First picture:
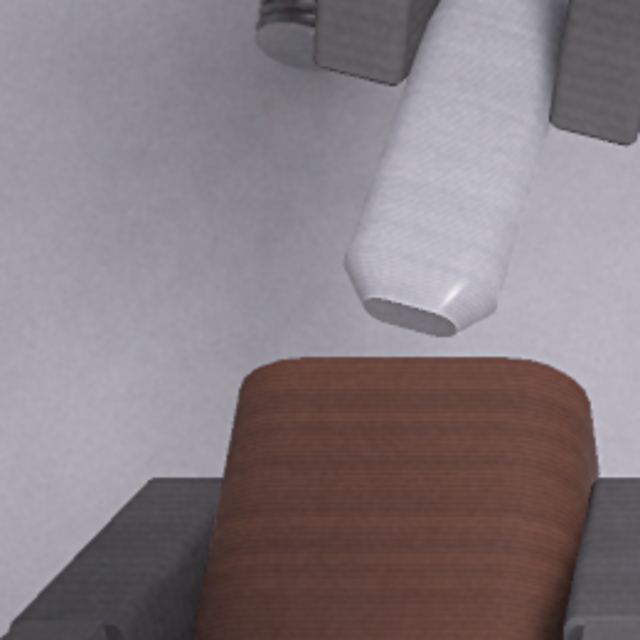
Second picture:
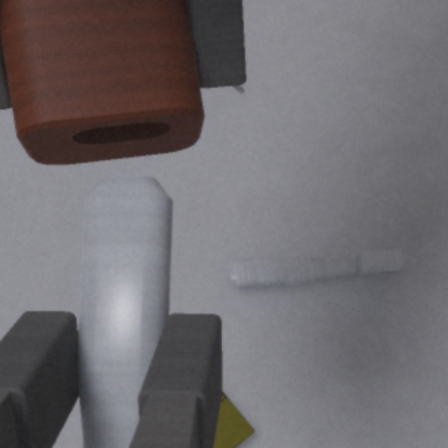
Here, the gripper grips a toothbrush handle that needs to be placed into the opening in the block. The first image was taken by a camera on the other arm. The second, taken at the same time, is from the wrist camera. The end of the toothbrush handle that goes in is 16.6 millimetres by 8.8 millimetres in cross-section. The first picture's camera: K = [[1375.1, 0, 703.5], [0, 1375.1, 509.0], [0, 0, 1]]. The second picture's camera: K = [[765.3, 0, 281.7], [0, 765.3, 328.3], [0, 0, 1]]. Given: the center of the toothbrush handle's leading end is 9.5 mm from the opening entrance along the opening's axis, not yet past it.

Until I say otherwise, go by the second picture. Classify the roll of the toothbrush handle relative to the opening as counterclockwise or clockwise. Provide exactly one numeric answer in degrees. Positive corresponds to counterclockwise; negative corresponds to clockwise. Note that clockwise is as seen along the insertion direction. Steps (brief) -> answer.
Across its leading end, its midline runs from (104, 179) to (156, 179)
Matched to the opening, that would run from (103, 177) to (156, 181)
So it's rolled about 12° counterclockwise
Answer: 12
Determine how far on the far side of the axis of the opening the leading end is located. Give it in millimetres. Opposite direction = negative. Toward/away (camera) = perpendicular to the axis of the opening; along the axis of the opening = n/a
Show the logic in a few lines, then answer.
The second picture: leading end at (130, 179), opening at (122, 133)
The first picture: leading end at (410, 318), opening at (405, 406)
Let g be the gap along the axis, d the offset away from the second picture's camera, and s the offset to the right in the second picture
s ≈ 0.1 mm
In the second picture it looks 8.5 mm out along the axis: 0.96 g + 0.27 d = 8.5
In the first picture it looks 9.2 mm out along the axis: 0.85 g - 0.51 d - 0.13 s = 9.2
Solving: g = 9.5 mm, d = -2.3 mm
Answer: -2.3
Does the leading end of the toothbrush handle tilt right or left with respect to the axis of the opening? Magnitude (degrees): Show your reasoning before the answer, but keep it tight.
Leading end at (130, 179)
30 mm back along its center line: (123, 336)
If it were straight, that would be at (155, 335)
The difference has a component of 31.2 px left
At about 5.43 px/mm, that's 31.2 / 5.43 = 5.7 mm
Its tail end leans asin(5.7 / 30) = 11° that way, so its leading end points right
Answer: 11° right
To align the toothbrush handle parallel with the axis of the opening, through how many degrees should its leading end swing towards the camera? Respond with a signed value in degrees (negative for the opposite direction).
5
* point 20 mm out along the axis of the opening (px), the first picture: (424, 252)
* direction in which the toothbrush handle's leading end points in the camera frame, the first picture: [-0.19, 0.90, -0.39]
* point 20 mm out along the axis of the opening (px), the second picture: (139, 236)
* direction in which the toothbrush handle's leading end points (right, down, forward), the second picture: [0.02, -0.99, 0.12]
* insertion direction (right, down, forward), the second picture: [-0.16, -0.99, 0.00]
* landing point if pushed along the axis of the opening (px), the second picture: (122, 130)
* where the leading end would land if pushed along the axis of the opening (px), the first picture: (400, 394)
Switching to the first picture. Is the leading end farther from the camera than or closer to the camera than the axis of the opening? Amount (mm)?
2.2 mm closer
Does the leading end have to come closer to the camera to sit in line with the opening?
no
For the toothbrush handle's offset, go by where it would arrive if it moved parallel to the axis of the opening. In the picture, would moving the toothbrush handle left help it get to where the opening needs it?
No
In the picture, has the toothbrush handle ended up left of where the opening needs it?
Yes
